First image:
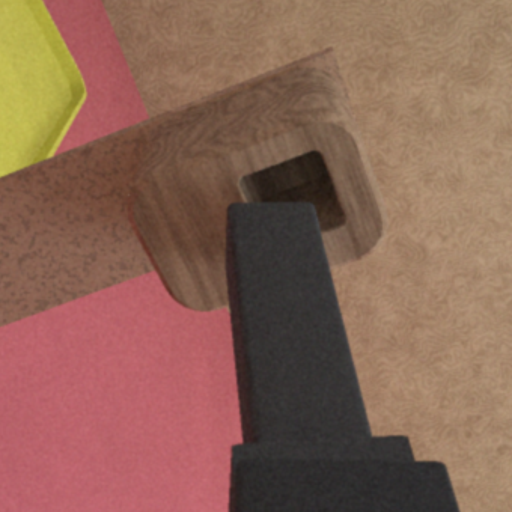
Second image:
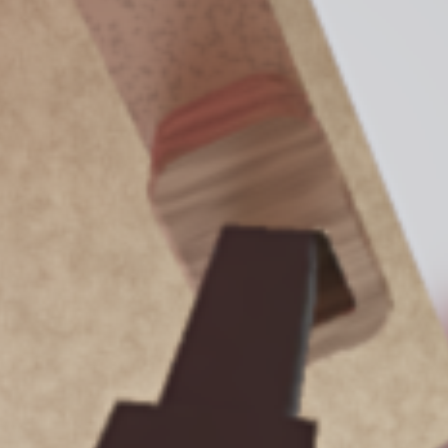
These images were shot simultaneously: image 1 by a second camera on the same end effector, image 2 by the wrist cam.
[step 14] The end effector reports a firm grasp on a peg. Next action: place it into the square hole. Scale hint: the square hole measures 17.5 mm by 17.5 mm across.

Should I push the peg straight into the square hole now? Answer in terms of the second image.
No. Swing the peg's rear end 11.6 degrees right, pivoting on its tip. Roll it 24.4 degrees counterclockwise, as seen from its rear end. Shift the peg 5 mm right and 6 mm away from the camera. Then push it straight in.
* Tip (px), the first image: [268, 237]
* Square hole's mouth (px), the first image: [292, 202]
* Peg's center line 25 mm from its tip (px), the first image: [283, 323]
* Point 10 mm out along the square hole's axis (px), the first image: [296, 223]
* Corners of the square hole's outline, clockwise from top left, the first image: [236, 179], [319, 148], [347, 223], [268, 252]
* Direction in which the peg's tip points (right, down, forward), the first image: [-0.14, -0.68, 0.72]
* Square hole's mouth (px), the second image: [297, 286]
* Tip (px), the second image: [267, 271]
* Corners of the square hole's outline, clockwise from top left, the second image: [235, 264], [323, 227], [358, 308], [272, 343]
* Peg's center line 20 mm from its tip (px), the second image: [253, 327]
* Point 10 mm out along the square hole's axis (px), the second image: [304, 309]
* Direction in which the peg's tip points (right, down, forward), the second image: [0.18, -0.41, 0.90]
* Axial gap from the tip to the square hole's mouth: 4 mm
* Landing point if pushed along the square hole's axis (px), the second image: [265, 262]
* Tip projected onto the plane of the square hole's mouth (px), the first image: [268, 228]
